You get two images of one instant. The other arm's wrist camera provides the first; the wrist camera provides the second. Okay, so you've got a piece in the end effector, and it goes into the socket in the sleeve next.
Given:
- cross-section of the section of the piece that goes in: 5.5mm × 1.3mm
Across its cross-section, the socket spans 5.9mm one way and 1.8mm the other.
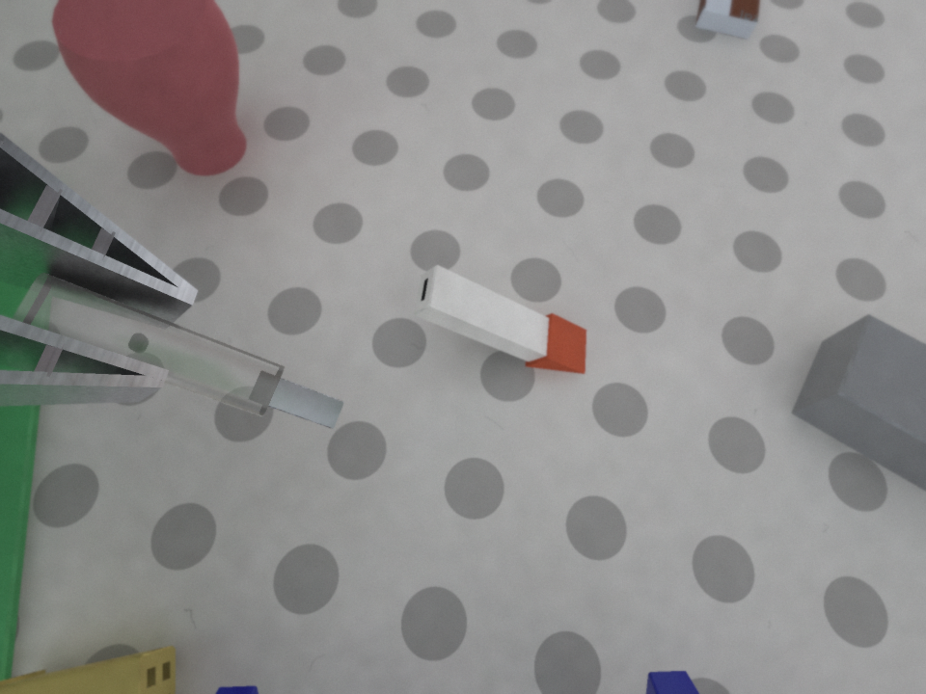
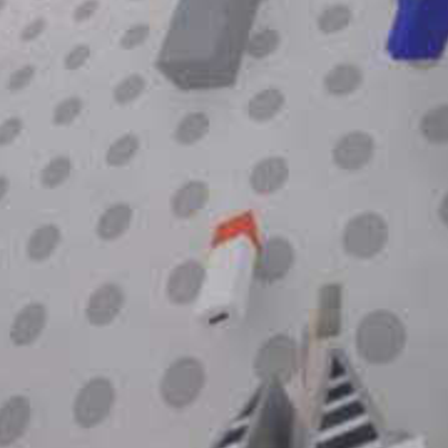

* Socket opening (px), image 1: (424, 289)
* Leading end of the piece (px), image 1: (338, 415)
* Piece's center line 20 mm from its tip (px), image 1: (231, 376)
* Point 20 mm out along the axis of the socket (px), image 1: (347, 255)
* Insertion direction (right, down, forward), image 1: [0.80, 0.32, 0.51]
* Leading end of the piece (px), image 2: (330, 285)
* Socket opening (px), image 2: (218, 318)
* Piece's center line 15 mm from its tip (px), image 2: (327, 332)
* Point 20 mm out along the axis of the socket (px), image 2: (205, 369)
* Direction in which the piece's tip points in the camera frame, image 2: [0.02, -0.43, 0.90]
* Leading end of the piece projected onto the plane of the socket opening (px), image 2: (329, 251)
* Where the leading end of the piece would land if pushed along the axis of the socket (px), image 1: (409, 434)
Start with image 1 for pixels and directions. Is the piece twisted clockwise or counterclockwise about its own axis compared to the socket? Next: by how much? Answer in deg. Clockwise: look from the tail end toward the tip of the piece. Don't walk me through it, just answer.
Clockwise, 13°
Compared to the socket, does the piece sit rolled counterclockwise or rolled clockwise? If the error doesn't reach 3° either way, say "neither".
Clockwise
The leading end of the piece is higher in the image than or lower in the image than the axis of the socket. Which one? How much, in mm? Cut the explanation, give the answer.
Lower, 31.1 mm
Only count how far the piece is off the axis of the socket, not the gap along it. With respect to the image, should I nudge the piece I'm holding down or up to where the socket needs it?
up
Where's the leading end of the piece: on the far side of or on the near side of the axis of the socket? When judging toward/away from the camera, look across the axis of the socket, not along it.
Near side
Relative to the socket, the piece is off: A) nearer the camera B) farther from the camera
A
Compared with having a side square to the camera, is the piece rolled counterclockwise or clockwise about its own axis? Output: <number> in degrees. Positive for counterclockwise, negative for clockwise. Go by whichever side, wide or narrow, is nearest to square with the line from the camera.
2
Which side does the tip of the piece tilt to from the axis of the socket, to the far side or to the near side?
Near side
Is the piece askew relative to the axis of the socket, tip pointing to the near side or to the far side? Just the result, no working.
Near side
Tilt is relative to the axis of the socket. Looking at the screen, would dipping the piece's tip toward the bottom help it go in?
No
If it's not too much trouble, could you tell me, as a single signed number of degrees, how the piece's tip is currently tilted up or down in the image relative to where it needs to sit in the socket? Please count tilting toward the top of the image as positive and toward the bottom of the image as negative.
-4°
